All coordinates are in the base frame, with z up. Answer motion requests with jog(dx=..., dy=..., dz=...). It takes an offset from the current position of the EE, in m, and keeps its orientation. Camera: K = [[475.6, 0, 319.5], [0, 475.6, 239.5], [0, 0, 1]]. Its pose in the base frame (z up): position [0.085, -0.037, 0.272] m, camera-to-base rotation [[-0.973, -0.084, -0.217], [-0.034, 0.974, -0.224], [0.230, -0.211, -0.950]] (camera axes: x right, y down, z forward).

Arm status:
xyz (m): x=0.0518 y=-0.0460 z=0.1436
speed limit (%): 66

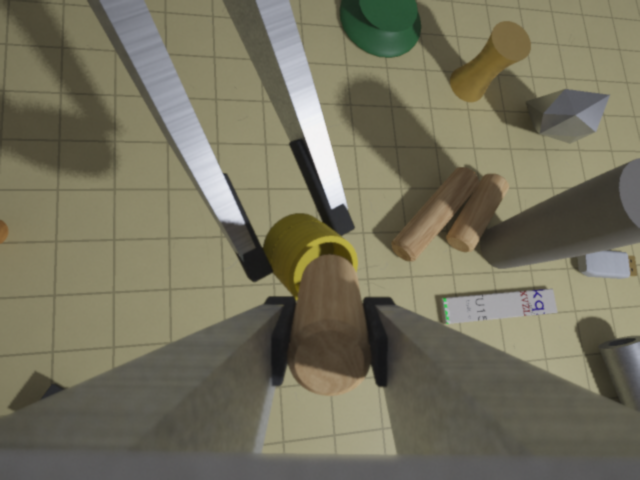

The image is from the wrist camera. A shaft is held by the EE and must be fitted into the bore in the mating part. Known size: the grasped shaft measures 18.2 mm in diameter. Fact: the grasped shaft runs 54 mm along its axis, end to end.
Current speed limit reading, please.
66%
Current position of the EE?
x=0.0518 y=-0.0460 z=0.1436
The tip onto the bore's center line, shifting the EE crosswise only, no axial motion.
jog(dx=-0.0010, dy=-0.0003, dz=-0.0002)
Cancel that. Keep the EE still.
jog(dx=0.0000, dy=0.0000, dz=0.0000)
